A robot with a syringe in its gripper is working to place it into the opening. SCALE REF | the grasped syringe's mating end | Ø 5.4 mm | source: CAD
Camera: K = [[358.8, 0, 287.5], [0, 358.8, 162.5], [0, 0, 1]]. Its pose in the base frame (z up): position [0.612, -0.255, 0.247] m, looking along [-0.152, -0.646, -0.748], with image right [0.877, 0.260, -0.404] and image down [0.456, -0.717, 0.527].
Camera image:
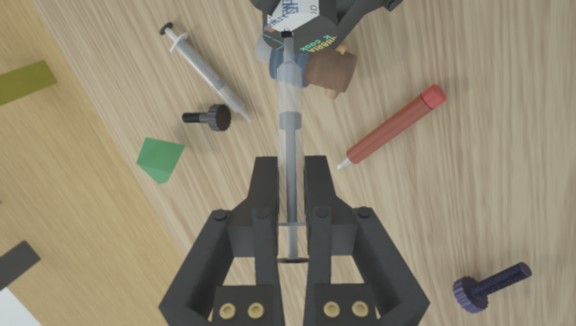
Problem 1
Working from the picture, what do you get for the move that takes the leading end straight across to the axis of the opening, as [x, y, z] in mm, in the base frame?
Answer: [-0.7, 1.3, 1.7]
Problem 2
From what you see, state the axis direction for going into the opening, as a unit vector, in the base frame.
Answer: [-0.49, 0.58, -0.65]
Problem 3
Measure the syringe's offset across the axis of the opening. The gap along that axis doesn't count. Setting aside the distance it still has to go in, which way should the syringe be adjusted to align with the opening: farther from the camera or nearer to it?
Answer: Nearer
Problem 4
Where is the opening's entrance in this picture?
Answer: x=286, y=34
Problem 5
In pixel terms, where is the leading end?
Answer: x=288, y=39
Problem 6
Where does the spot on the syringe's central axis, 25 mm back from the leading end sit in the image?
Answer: x=289, y=88
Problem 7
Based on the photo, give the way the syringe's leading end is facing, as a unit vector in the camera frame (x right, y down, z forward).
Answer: [-0.02, -0.98, 0.19]
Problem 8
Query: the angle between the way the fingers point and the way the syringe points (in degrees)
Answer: 36
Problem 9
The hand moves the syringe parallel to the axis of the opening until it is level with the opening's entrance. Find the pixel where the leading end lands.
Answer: x=288, y=36
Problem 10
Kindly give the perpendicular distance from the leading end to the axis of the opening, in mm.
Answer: 2.3
